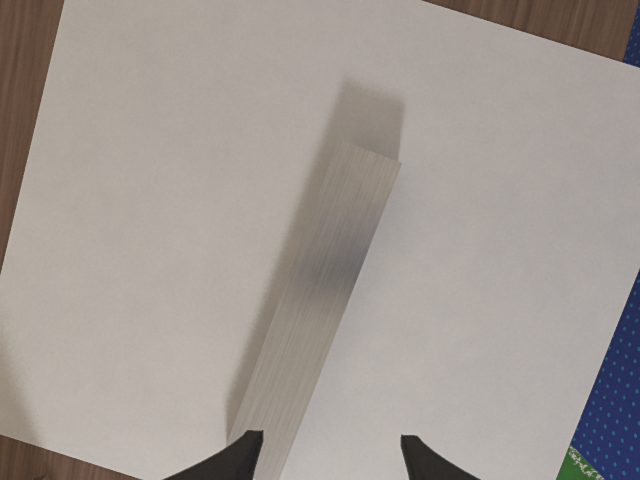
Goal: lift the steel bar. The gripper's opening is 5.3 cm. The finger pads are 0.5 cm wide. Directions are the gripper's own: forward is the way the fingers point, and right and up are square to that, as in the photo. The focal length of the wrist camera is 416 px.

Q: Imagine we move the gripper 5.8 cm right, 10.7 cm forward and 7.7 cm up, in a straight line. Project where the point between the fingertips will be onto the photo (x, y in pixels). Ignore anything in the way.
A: [428, 224]

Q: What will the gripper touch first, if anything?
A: Nothing

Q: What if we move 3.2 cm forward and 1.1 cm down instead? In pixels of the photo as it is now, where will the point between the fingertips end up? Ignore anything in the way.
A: [331, 420]

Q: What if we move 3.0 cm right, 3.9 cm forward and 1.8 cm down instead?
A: [394, 429]

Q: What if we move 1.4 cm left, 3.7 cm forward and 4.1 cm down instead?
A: [301, 473]
